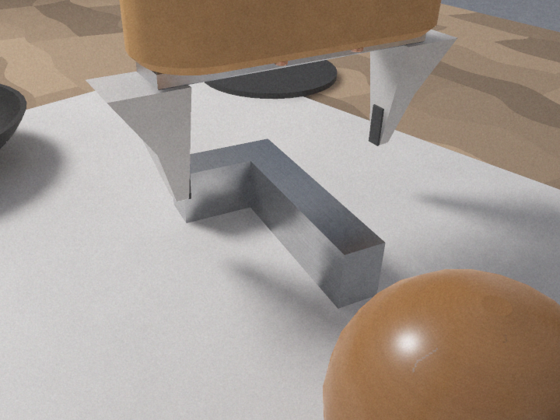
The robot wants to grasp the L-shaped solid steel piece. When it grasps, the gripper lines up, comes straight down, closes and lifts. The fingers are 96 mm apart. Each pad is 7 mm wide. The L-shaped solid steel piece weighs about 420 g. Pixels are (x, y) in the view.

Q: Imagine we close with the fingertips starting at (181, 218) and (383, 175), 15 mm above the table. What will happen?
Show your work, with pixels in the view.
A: Way in: clear.
The fingers overlap it by 9 mm from their tips.
Width at the pads: 17 mm
Once gripped, the pads press on it head-on.
Weight: about 420 g
Center of mass: (274, 204), 6 mm horizontally from the middle of where it's gripped
The pads can hold that.
Answer: It's held firmly, and lifts cleanly.
